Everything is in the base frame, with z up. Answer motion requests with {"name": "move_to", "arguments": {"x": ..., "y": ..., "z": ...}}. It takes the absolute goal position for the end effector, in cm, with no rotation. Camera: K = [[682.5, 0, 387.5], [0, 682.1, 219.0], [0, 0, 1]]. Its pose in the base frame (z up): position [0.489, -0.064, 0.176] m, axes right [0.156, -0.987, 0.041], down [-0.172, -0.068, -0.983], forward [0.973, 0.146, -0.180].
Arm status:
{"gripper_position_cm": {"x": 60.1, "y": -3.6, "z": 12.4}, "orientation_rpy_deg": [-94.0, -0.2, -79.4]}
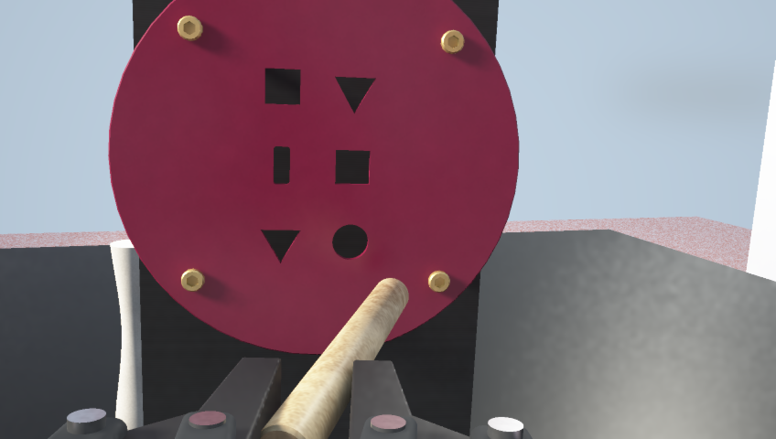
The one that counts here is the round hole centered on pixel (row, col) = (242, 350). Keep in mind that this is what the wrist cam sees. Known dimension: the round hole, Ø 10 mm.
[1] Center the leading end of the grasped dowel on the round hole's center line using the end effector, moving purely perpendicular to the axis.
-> {"name": "move_to", "arguments": {"x": 59.8, "y": -2.7, "z": 13.4}}
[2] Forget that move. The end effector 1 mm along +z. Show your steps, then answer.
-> Now at {"x": 60.1, "y": -3.6, "z": 12.4}
Move by {"x": 0.0, "y": 0.0, "z": 0.1}
x: 60.1 + 0.0 = 60.1
y: -3.6 + 0.0 = -3.6
z: 12.4 + 0.1 = 12.5
Answer: {"name": "move_to", "arguments": {"x": 60.1, "y": -3.6, "z": 12.5}}
